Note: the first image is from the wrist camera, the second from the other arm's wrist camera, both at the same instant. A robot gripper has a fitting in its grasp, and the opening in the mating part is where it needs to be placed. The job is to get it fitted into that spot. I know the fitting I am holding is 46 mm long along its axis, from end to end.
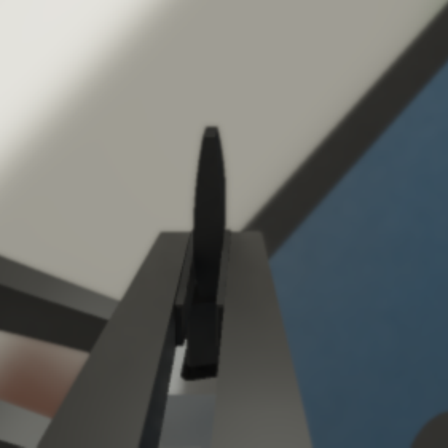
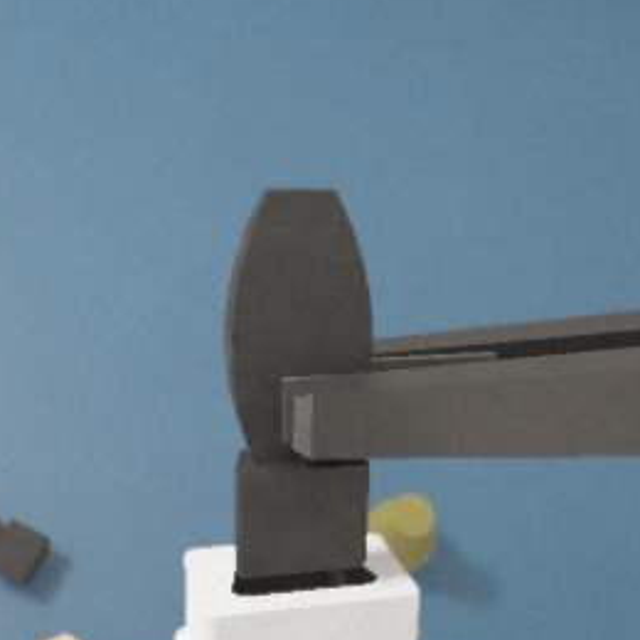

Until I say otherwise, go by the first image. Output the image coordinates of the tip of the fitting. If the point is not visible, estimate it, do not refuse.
x=211, y=343
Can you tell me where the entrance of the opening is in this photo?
x=211, y=353
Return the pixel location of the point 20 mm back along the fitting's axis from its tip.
x=210, y=254
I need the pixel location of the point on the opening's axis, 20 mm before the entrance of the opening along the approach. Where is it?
x=210, y=264
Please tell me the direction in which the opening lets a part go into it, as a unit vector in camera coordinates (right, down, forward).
[-0.01, 0.98, 0.21]
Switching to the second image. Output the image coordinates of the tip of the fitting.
x=295, y=558
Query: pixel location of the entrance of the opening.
x=299, y=571
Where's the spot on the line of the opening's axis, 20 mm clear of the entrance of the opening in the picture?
x=300, y=421
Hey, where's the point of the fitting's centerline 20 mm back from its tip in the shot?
x=297, y=406
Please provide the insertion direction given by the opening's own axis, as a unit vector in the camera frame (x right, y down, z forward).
[-0.03, 0.96, 0.29]
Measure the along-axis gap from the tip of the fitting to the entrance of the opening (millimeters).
2 mm
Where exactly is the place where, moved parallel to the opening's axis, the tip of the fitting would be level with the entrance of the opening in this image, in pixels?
x=295, y=571
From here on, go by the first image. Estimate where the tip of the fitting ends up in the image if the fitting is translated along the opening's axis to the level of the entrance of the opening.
x=211, y=351
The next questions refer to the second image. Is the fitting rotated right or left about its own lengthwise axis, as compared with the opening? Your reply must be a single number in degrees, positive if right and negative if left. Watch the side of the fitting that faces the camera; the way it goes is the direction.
0
